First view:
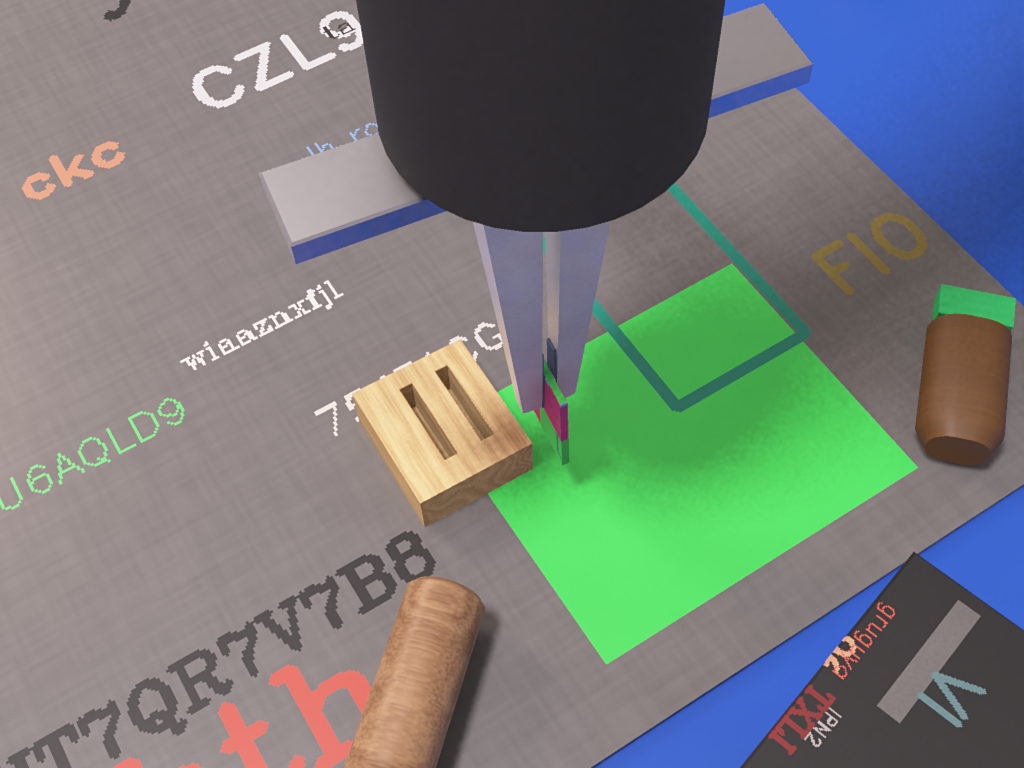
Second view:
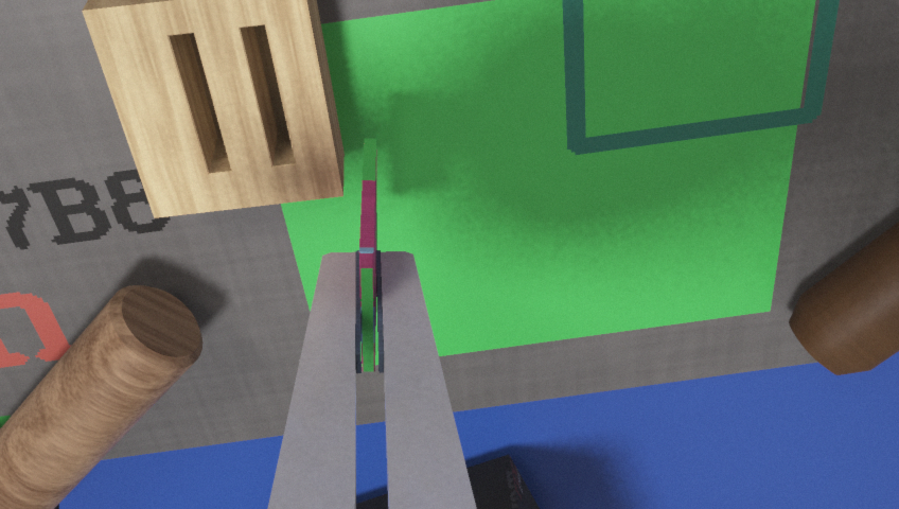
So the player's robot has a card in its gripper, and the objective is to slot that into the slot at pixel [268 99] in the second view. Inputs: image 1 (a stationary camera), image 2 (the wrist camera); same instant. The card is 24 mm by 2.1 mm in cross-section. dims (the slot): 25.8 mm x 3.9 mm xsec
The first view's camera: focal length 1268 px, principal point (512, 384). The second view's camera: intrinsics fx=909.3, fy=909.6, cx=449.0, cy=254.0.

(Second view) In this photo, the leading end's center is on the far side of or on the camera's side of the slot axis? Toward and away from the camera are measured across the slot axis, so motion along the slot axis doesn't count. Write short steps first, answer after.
The second view: leading end at (371, 196), slot at (268, 99)
The first view: leading end at (546, 428), slot at (464, 402)
Let g be the gap along the axis, d the offset away from the second view's camera, and s the offset to the right in the second view
s ≈ 18.3 mm
In the second view it looks 13.5 mm out along the axis: 0.48 g + 0.87 d - 0.11 s = 13.5
In the first view it looks -9.4 mm out along the axis: 0.51 g - 0.84 d + 0.18 s = -9.4
Solving: g = 2.3 mm, d = 16.5 mm
Answer: far side
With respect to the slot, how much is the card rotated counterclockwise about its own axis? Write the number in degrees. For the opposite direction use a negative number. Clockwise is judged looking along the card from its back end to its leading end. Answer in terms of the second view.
-7
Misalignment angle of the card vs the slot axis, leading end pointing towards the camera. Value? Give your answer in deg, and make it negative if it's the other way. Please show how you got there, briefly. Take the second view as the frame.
If it were straight, the card would be seen about 34° from end-on
It's seen about 34° from end-on
Its back end leans 34 - 34 = 0°
Answer: 0
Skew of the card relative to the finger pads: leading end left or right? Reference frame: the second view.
right
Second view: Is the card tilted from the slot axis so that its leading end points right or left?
right
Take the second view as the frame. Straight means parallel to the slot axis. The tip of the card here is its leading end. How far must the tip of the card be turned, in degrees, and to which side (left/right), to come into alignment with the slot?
2 degrees, left
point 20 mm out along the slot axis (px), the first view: (459, 362)
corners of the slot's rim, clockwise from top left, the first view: (435, 371), (447, 364), (494, 433), (481, 440)
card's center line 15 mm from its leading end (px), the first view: (545, 400)
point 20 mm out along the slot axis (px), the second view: (258, 163)
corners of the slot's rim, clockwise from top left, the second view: (239, 28), (264, 25), (295, 164), (272, 166)
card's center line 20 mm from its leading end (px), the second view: (369, 266)
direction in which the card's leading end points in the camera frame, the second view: [-0.05, -0.61, 0.79]
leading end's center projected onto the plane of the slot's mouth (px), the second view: (370, 189)
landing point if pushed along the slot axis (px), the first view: (546, 432)
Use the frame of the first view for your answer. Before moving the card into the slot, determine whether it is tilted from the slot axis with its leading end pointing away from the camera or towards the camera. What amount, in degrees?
1° away
